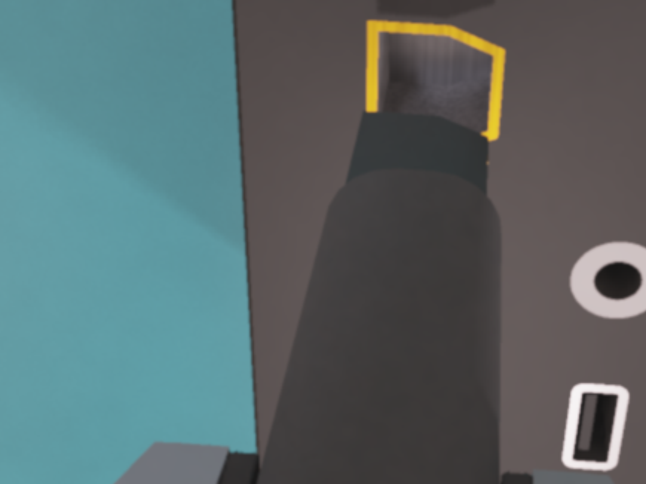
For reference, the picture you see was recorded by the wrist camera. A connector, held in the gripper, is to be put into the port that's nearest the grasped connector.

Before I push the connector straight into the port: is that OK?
Yes. It's lined up and straight, so guide it straight in.

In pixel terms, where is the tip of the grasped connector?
(424, 171)

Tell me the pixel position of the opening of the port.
(433, 90)

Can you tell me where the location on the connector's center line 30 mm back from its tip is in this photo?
(395, 395)

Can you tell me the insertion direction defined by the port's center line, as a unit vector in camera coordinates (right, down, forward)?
[0.06, -0.49, 0.87]

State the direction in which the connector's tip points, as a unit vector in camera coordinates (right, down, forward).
[0.05, -0.50, 0.87]

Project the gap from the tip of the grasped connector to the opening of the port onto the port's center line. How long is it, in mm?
16.5 mm

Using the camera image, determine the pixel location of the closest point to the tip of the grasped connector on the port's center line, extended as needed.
(423, 170)

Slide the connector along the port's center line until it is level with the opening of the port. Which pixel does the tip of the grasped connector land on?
(434, 91)
